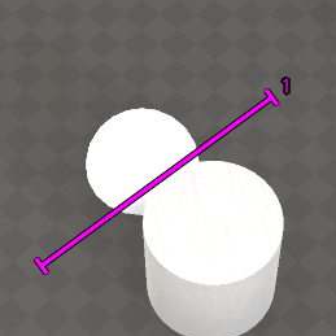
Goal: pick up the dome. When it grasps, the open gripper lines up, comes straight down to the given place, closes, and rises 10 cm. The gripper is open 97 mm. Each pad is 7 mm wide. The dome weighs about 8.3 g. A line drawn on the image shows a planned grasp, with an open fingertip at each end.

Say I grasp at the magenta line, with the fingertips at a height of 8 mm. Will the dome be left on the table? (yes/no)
yes
